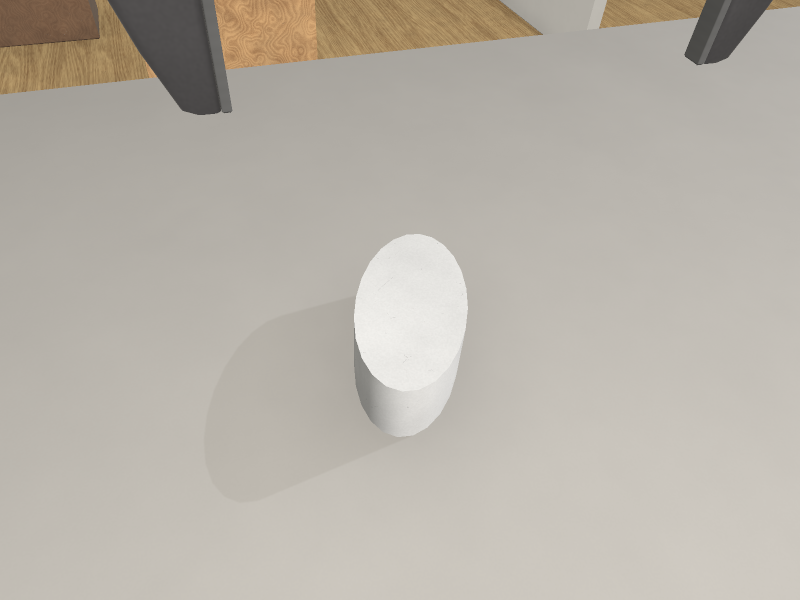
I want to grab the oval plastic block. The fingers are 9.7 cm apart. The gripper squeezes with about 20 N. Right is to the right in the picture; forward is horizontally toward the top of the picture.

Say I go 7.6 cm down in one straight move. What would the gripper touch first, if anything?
Nothing
